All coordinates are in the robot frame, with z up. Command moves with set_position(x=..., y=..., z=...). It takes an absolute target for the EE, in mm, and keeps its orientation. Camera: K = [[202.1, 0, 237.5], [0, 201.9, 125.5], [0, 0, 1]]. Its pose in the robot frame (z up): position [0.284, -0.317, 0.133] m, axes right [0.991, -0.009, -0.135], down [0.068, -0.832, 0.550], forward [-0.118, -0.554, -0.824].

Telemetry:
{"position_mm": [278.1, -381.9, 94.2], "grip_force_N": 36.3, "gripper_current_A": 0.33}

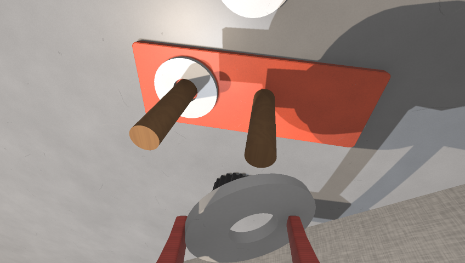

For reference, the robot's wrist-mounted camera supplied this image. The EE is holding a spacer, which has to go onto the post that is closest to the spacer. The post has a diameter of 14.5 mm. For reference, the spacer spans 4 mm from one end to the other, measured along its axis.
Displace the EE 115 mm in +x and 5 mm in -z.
set_position(x=393.1, y=-381.9, z=89.2)
